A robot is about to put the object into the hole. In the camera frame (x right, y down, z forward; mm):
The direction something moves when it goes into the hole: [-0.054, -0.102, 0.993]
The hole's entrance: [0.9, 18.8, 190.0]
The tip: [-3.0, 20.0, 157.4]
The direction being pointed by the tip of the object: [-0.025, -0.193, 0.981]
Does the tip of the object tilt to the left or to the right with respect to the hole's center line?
Right
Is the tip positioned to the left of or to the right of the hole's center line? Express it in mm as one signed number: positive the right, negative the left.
-5.6
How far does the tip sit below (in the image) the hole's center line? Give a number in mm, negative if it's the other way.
-2.2
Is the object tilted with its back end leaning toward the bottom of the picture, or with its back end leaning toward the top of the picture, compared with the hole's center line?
Down
